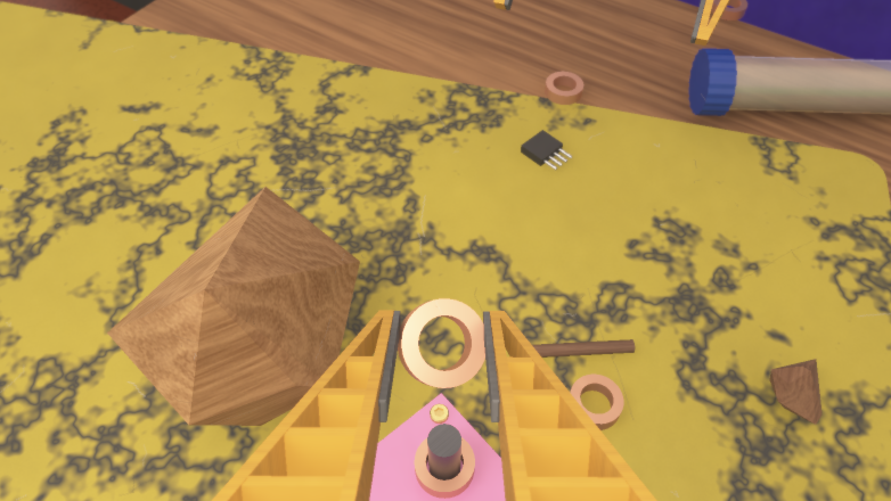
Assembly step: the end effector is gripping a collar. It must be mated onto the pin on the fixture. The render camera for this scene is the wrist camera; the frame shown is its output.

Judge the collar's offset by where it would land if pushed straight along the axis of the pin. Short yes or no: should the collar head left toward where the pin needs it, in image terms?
No
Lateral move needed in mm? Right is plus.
1 mm
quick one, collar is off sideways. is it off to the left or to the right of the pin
to the left
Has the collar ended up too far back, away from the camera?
No
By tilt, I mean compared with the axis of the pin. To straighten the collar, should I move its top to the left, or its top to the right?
Top to the left
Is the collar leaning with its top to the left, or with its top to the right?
Top to the right
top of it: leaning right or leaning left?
right
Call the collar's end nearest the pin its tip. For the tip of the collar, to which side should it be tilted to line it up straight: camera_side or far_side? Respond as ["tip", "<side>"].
["tip", "camera_side"]
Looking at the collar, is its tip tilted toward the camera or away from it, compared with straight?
away
